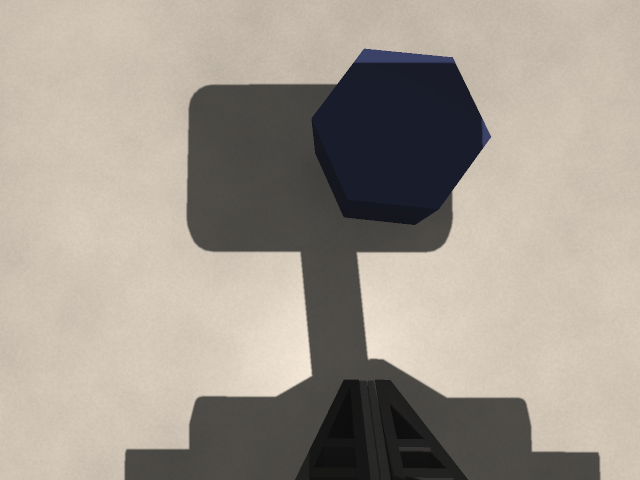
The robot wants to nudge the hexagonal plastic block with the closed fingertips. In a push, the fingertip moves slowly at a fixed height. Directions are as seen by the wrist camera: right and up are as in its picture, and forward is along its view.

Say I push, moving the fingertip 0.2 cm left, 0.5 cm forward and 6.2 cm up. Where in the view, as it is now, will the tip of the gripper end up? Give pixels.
(355, 180)

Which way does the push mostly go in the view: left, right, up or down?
up

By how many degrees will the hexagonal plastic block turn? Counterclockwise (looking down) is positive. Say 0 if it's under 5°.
-12

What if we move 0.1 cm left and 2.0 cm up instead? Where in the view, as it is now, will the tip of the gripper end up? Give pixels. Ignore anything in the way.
(362, 334)

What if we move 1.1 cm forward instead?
(362, 394)
